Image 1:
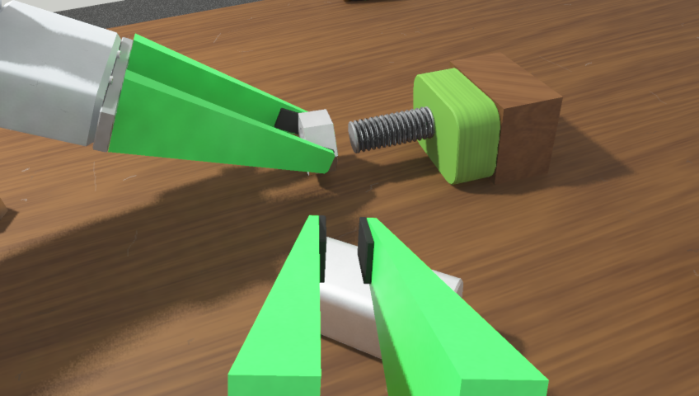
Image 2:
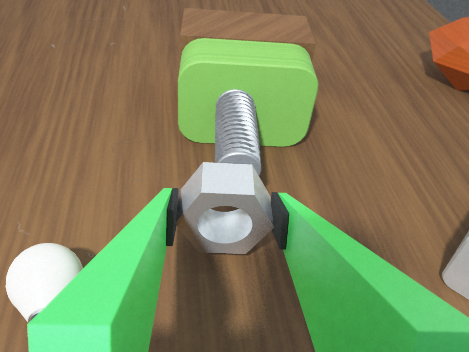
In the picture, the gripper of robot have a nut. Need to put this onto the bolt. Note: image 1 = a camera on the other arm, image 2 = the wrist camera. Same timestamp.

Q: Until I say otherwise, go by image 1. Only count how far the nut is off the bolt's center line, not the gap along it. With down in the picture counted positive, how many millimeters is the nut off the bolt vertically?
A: -1 mm
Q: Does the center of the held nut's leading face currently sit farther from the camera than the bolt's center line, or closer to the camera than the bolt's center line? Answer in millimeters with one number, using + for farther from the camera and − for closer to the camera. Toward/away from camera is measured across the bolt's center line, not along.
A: 6
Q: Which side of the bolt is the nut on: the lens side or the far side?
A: the far side
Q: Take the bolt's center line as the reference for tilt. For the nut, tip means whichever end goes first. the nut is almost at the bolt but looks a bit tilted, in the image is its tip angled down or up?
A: its tip is angled down.
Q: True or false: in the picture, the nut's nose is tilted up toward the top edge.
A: False
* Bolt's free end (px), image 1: (352, 137)
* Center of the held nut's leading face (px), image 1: (331, 140)
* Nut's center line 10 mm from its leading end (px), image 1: (314, 142)
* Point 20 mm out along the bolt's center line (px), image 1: (319, 144)
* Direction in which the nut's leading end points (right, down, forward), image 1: [0.97, -0.17, 0.17]
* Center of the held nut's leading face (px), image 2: (224, 194)
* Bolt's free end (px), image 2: (238, 170)
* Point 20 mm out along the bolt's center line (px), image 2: (240, 206)
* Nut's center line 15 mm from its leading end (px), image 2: (224, 221)
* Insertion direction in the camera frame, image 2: [-0.02, -0.68, 0.73]
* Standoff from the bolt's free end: 12 mm
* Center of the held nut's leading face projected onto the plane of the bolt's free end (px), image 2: (224, 174)
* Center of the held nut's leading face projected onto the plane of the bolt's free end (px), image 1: (350, 136)
